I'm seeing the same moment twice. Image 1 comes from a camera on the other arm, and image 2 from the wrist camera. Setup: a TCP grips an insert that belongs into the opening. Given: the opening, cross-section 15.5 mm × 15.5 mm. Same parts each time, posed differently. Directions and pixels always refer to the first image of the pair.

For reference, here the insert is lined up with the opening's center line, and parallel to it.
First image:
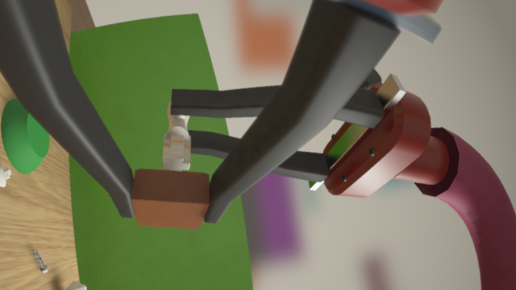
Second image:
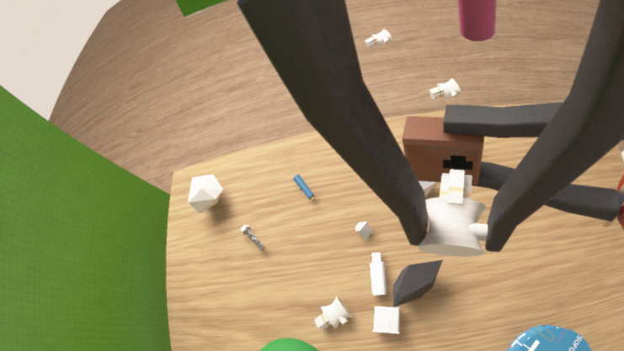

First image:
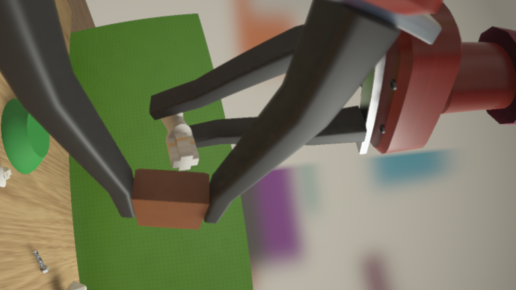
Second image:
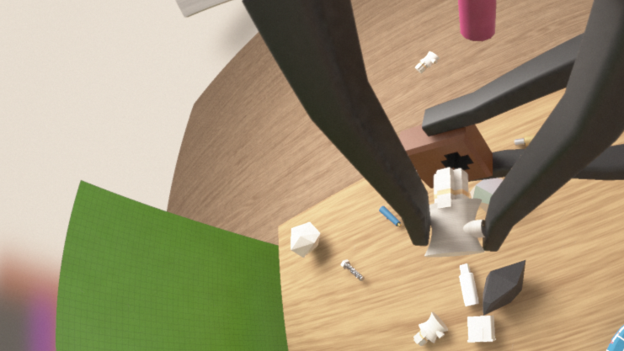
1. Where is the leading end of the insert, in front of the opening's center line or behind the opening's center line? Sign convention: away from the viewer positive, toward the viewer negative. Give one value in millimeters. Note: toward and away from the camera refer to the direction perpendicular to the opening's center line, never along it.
0.4
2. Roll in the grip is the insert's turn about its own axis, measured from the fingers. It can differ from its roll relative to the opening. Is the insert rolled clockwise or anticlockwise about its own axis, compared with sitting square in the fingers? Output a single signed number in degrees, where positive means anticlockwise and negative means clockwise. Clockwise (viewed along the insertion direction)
28
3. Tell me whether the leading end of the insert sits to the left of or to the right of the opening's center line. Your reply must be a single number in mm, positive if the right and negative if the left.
5.2
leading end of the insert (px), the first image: (185, 163)
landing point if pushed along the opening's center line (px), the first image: (185, 180)

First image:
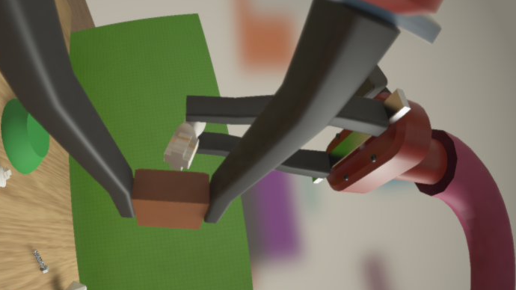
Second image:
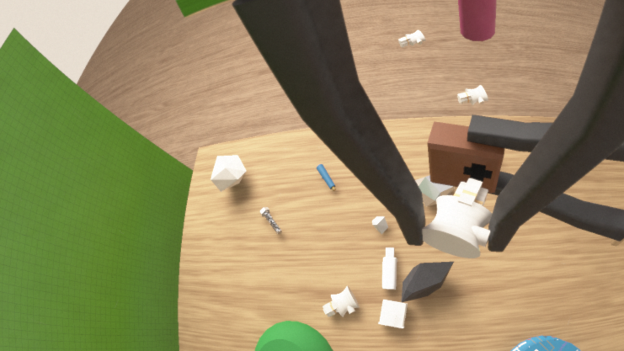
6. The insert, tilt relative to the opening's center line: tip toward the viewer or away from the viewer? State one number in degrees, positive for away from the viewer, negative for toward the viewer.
-10
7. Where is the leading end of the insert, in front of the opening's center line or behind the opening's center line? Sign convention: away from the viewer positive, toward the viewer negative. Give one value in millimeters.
0.3
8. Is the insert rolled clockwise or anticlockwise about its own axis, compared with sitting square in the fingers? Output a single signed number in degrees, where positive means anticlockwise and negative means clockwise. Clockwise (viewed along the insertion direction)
-3
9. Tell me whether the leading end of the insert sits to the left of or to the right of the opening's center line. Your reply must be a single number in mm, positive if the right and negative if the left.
0.0
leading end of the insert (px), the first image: (176, 161)
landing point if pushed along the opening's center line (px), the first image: (175, 180)

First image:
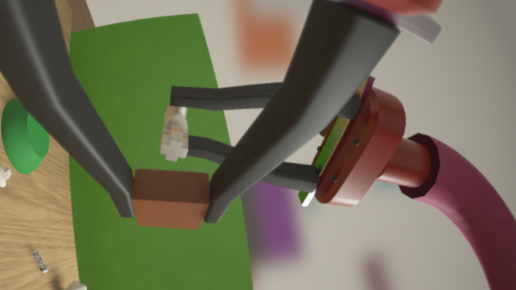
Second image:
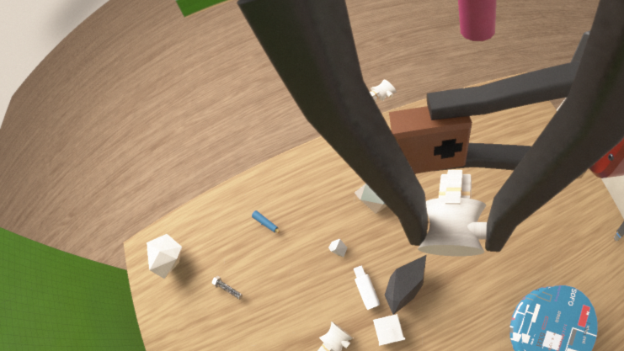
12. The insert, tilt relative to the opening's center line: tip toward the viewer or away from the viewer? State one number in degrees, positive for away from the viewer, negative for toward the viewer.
-18
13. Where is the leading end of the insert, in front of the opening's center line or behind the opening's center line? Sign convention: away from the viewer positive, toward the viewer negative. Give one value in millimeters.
-0.1
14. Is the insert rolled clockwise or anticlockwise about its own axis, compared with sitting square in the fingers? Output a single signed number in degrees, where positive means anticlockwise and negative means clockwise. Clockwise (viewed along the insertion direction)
8
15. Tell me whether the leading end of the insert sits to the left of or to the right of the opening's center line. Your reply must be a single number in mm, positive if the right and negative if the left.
-1.6
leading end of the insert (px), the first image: (173, 151)
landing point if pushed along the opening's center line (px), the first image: (172, 179)
